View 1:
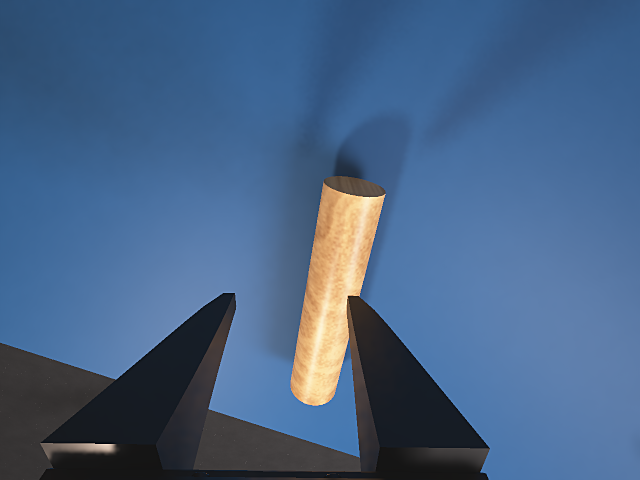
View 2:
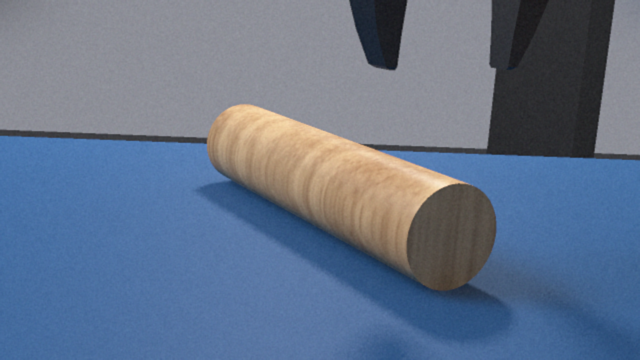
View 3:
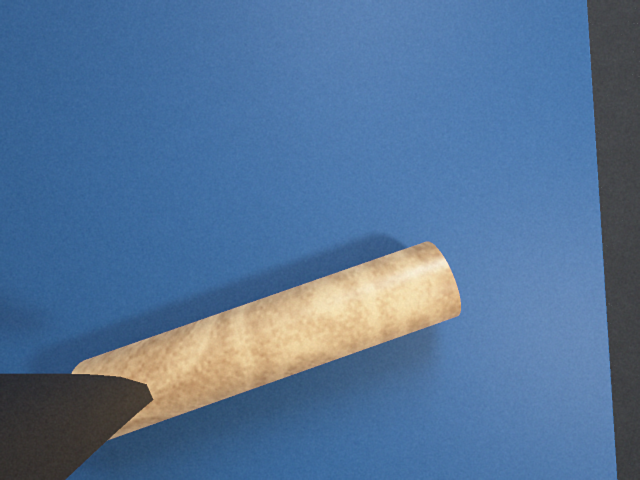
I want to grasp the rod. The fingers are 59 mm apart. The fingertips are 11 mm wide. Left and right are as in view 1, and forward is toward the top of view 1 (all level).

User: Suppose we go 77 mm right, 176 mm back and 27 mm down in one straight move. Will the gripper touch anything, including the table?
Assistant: No.
